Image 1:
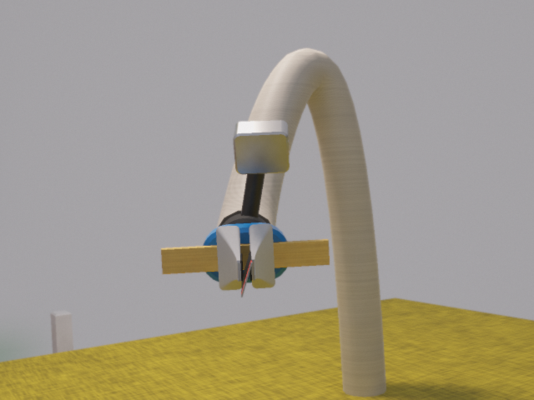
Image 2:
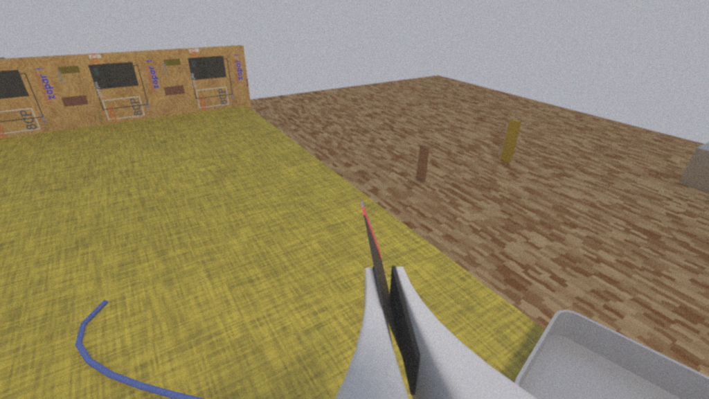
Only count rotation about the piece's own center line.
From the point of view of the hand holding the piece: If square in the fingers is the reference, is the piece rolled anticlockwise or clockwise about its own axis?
anticlockwise
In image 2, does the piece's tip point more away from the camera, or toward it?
away
